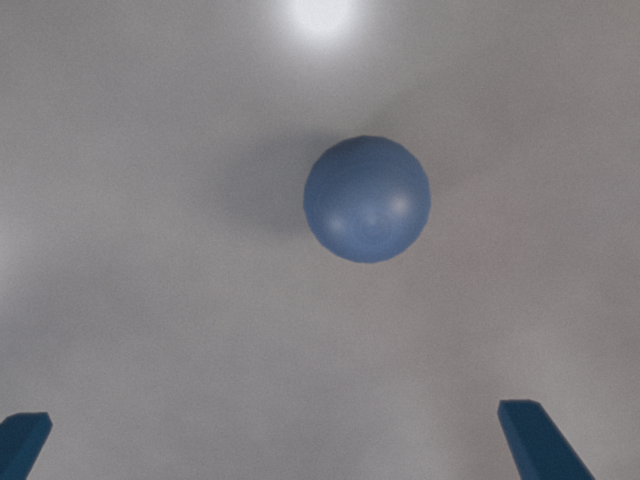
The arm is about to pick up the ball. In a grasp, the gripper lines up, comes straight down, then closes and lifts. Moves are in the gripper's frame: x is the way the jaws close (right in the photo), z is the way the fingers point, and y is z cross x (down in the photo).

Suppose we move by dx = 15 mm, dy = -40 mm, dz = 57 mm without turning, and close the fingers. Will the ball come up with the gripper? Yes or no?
No

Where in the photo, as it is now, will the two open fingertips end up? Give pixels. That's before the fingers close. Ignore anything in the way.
[170, 127] and [506, 117]

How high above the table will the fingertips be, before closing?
11 mm

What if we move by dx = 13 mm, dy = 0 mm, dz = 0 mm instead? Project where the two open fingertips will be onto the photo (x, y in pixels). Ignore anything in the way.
[118, 416] and [566, 404]
